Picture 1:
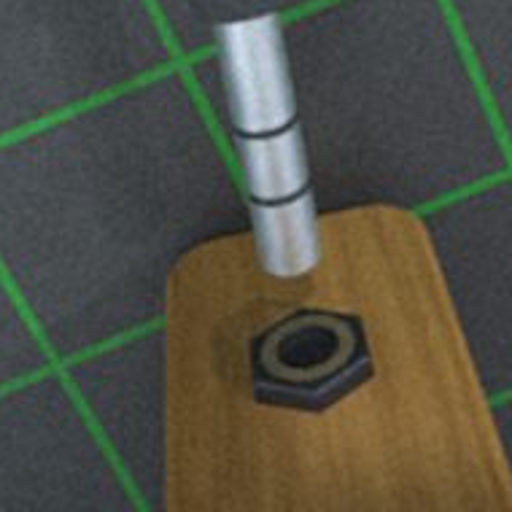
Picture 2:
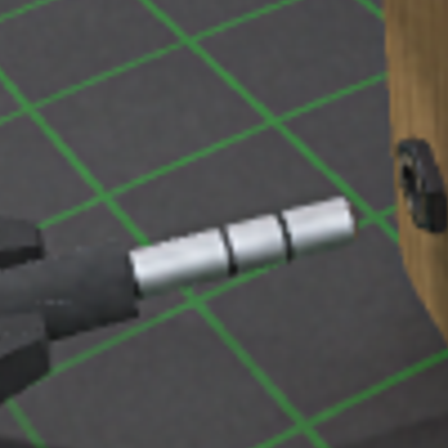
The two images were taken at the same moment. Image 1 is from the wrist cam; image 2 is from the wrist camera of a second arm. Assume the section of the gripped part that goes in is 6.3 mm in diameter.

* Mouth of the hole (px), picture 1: (307, 347)
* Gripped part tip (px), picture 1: (292, 262)
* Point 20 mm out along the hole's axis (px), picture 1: (269, 178)
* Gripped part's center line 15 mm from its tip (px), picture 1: (267, 135)
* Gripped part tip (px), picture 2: (353, 219)
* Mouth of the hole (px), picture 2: (413, 188)
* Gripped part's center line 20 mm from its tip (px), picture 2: (203, 257)
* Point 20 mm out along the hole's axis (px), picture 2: (265, 230)
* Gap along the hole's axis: 8.3 mm
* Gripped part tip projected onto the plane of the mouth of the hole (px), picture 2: (413, 202)
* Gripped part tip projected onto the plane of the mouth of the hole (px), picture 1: (307, 329)
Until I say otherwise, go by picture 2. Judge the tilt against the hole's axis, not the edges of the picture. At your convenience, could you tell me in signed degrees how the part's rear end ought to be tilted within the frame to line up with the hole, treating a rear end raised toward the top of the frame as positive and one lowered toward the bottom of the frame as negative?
-2°
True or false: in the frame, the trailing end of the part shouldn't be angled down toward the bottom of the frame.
False
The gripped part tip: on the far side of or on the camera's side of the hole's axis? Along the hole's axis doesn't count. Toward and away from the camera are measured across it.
Far side
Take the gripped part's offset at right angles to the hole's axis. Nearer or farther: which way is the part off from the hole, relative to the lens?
Farther
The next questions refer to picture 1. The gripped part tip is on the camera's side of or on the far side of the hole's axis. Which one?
Far side
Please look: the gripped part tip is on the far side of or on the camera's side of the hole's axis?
Far side
